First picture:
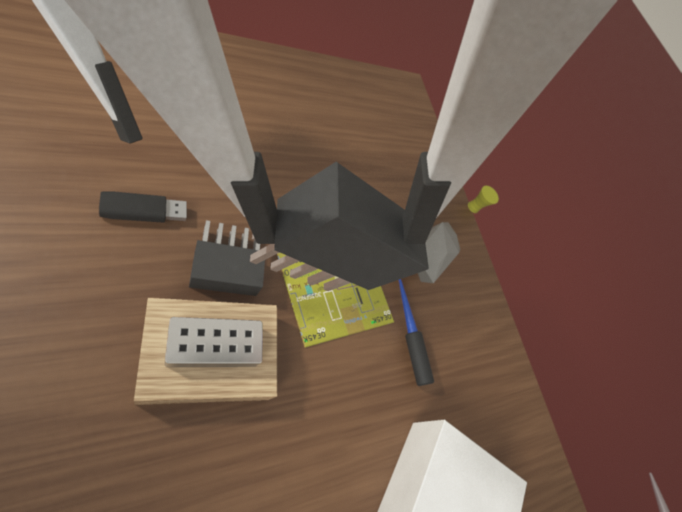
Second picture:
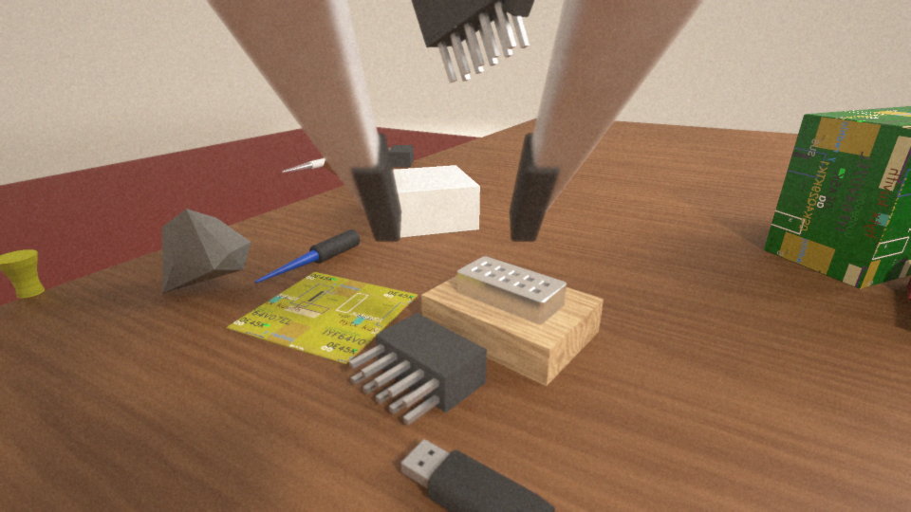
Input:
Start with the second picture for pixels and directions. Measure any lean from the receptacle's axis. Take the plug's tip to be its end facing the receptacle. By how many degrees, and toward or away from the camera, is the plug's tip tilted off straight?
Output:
14 degrees, toward the camera.

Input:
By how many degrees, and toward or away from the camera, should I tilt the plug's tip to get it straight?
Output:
14 degrees, away from the camera.

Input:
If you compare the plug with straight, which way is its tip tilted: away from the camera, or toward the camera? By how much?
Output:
Toward the camera, 14 degrees

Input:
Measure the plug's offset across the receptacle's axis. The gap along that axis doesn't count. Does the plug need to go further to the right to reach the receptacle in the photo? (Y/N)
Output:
Y

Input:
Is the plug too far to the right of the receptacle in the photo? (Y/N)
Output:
N

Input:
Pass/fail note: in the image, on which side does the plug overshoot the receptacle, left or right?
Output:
Left

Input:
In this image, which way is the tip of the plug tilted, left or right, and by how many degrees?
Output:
Right, 19 degrees

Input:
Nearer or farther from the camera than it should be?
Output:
farther

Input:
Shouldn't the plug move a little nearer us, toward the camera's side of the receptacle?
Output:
Yes

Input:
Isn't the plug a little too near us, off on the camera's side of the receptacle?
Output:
No
